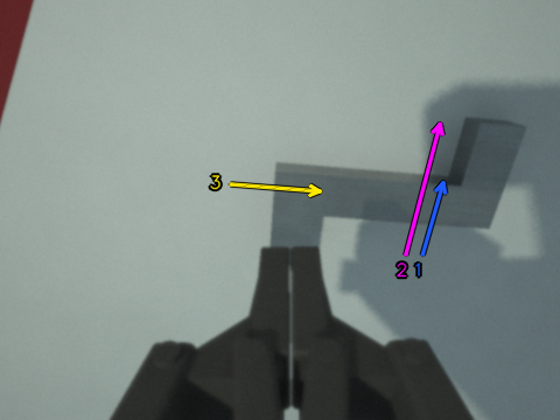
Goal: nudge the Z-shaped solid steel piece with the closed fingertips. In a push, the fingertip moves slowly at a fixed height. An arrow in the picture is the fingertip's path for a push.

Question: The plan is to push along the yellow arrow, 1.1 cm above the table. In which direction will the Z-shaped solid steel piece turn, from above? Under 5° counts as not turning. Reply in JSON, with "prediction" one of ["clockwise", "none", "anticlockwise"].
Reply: {"prediction": "none"}
